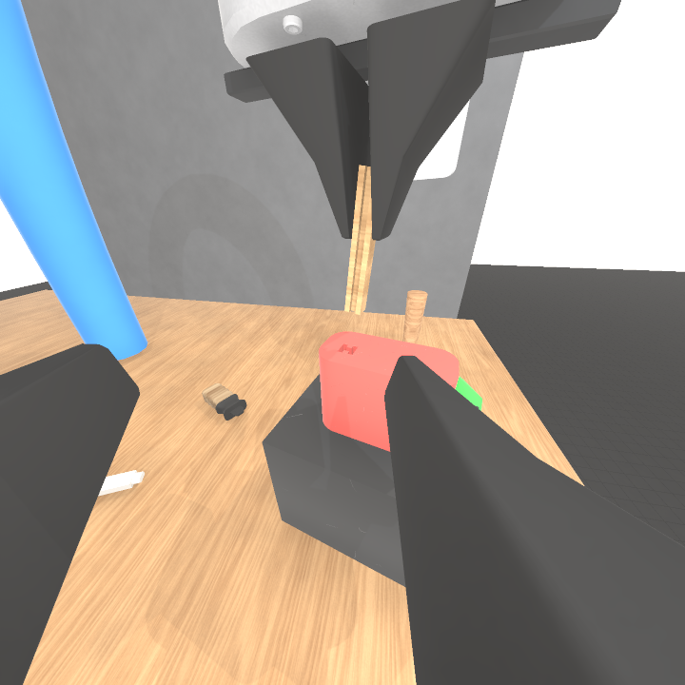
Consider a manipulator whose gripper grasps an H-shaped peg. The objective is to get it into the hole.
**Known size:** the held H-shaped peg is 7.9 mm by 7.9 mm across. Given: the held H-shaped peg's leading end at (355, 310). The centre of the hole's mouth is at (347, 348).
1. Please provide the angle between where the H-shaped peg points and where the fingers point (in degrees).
6
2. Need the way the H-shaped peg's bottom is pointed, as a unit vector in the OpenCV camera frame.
[-0.09, 0.84, 0.53]
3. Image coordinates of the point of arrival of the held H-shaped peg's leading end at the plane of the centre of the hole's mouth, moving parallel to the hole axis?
(354, 344)
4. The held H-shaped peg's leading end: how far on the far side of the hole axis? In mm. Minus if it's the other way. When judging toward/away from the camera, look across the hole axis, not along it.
4
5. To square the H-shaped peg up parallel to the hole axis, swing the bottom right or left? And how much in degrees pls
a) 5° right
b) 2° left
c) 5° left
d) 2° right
a
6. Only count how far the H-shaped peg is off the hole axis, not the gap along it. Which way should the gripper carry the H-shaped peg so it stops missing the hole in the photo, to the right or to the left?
It should carry it to the left.
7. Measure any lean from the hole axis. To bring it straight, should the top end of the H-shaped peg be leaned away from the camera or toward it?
Lean it 2 degrees away from the camera.
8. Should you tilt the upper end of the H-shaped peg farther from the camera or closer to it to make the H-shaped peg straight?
farther
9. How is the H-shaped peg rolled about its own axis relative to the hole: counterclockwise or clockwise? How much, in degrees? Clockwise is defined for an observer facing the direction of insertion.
Unclear from this view: somewhere between 24° clockwise and 6° counterclockwise. A closer look or another angle would help.
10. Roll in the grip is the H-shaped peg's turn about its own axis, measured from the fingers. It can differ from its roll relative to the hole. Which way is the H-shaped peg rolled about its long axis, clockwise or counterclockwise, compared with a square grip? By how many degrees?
Unclear from this view: probably between 20° clockwise and 9° counterclockwise. I'd look again from closer, or from another side.
